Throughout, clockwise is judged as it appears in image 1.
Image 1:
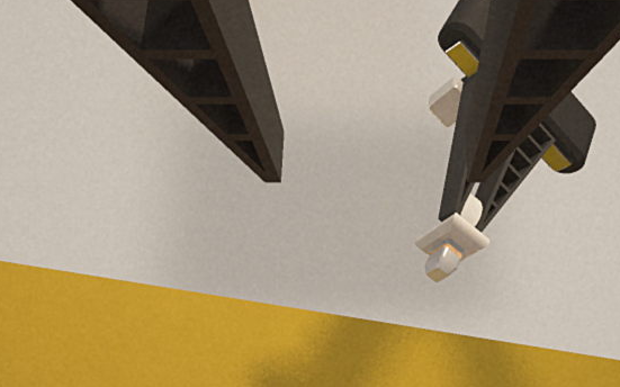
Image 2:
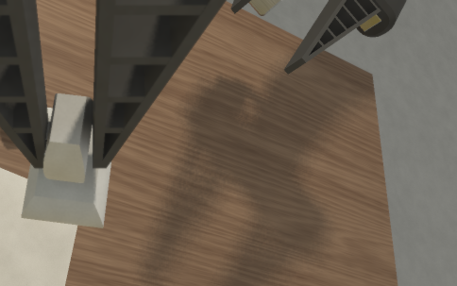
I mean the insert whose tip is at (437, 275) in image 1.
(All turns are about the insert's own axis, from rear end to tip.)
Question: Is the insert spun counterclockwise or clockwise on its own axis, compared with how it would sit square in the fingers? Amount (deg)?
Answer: Counterclockwise, 7.5 degrees
